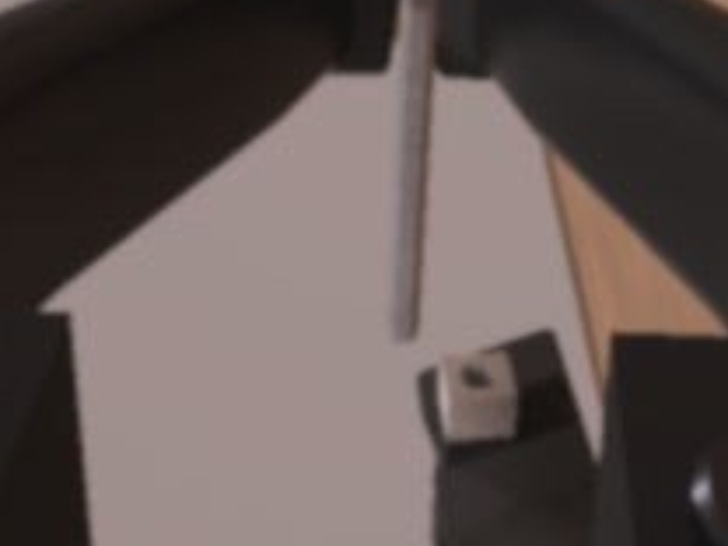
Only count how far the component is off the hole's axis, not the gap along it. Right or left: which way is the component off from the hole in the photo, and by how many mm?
Left, 7 mm

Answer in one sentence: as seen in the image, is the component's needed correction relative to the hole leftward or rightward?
Its needed correction is rightward.

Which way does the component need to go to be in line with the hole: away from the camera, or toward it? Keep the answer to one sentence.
It needs to go away from the camera.

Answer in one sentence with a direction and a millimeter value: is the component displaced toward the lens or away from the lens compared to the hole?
It is displaced 2 mm toward the lens.

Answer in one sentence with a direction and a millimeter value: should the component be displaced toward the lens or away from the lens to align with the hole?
It should be displaced 2 mm away from the lens.
